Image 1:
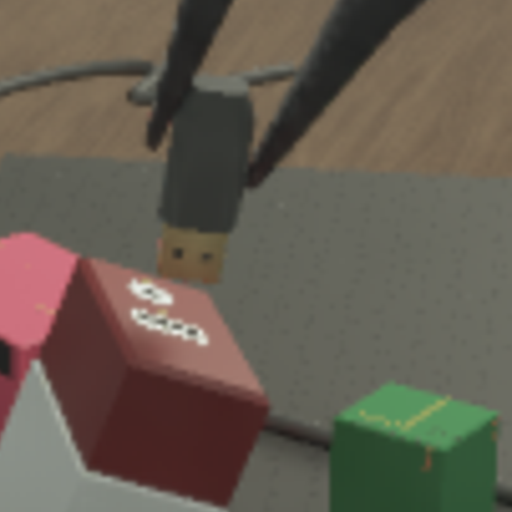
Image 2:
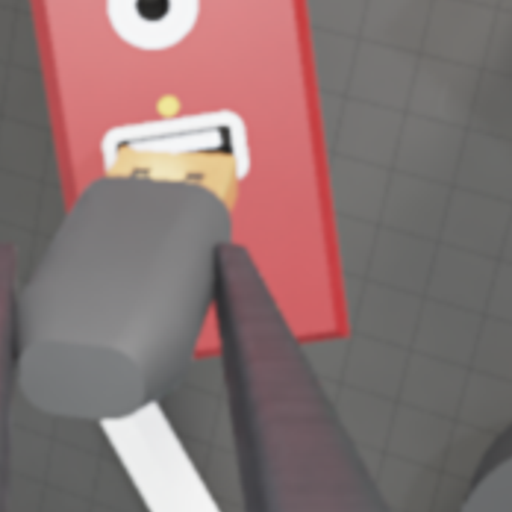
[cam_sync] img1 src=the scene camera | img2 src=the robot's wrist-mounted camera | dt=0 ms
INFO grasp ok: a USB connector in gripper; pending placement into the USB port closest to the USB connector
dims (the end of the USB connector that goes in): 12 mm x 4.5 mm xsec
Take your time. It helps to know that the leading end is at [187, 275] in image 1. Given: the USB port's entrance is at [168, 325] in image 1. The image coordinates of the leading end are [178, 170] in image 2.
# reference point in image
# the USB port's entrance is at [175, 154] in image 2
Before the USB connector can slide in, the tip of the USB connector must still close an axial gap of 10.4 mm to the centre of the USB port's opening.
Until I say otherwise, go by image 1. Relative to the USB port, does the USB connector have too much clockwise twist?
Yes.
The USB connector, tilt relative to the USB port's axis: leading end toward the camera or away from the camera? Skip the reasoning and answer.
Away
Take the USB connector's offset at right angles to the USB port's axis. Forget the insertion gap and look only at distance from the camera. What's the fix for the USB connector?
Move it toward the camera.
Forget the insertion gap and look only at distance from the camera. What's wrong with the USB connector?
Too far from the camera.
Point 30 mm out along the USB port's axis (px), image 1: [227, 183]
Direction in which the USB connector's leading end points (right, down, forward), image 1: [-0.14, 0.85, 0.50]
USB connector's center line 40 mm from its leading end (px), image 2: [81, 379]
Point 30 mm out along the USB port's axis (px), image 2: [191, 231]
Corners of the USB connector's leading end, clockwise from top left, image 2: [120, 145], [238, 155], [237, 196], [121, 185]
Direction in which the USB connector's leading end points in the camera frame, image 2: [0.26, -0.39, 0.88]
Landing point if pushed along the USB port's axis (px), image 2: [174, 148]
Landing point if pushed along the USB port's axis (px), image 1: [167, 324]
